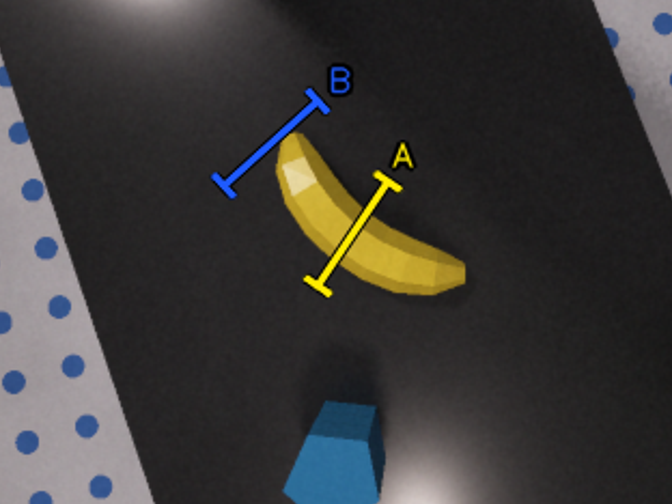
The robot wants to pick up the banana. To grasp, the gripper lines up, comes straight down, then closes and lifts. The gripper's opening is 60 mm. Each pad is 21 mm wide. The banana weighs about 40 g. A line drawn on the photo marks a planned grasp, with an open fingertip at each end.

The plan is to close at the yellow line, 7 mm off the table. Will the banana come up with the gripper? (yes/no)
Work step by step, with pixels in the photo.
Open fingertips: (317, 285) and (387, 181)
Way in: clear.
The fingers overlap it by 17 mm from their tips.
Width at the pads: 28 mm
Once gripped, the pads press on it about 5° from head-on.
Weight: about 40 g
Center of mass: (356, 228), 4 mm horizontally from the middle of where it's gripped
The pads can hold that.
Answer: yes
